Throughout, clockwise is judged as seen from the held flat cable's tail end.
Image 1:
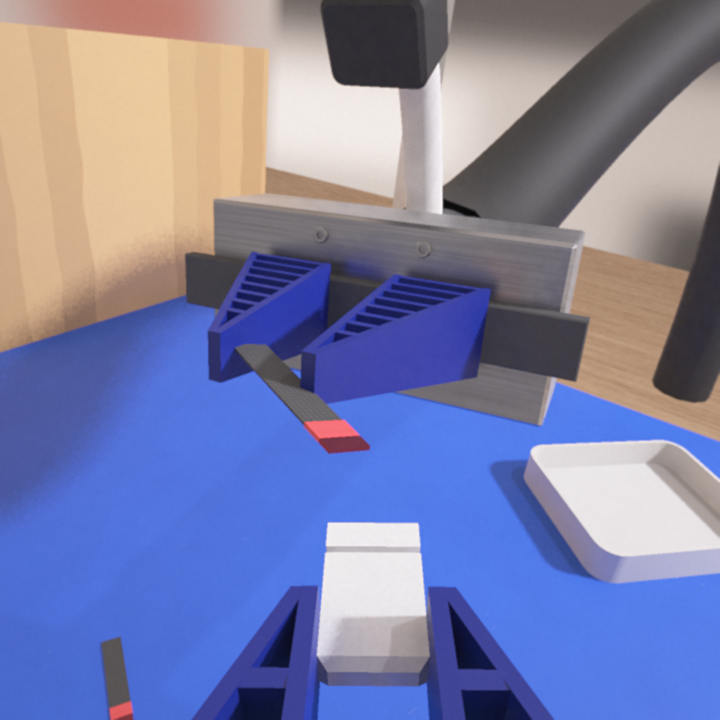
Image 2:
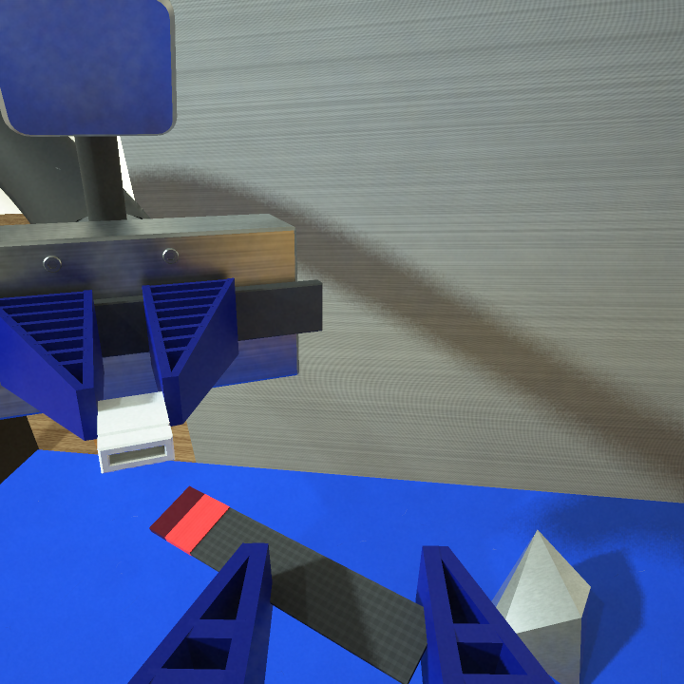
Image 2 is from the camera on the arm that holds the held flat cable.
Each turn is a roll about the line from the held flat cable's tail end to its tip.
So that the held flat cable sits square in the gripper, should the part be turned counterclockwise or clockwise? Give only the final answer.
Clockwise

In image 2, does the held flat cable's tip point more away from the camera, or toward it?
Away
